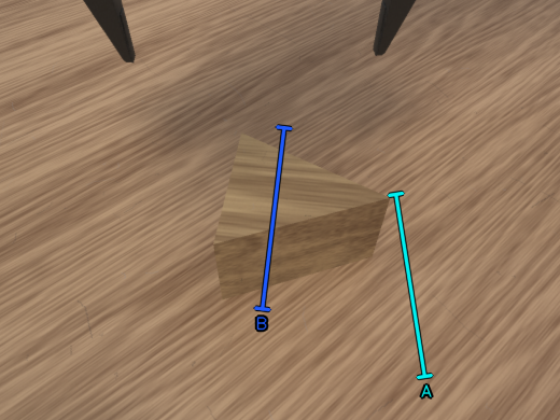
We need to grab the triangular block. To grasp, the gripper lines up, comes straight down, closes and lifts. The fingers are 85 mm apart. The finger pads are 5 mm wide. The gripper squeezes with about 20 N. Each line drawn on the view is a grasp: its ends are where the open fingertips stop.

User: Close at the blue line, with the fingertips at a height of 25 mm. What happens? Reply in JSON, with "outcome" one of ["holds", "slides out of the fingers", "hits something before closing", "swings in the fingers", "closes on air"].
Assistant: {"outcome": "holds"}
